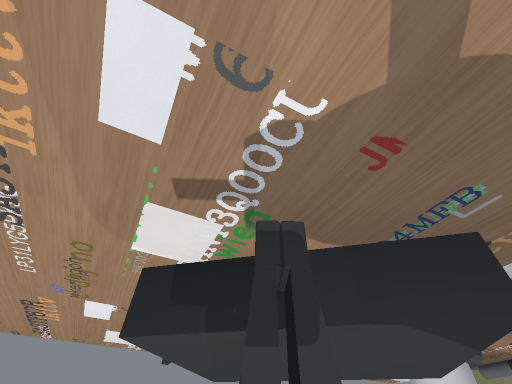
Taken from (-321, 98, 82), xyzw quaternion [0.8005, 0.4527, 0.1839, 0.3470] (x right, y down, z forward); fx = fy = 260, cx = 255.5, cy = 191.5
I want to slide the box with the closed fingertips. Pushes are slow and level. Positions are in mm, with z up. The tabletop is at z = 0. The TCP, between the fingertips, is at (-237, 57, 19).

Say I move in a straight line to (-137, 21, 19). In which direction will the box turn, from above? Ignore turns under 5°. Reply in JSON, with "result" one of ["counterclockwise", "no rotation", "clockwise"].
{"result": "no rotation"}

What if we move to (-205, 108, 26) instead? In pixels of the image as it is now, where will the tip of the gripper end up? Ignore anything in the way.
(426, 253)

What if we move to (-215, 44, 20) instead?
(276, 266)

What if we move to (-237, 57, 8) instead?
(276, 214)

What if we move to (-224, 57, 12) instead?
(290, 236)

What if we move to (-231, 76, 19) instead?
(325, 229)
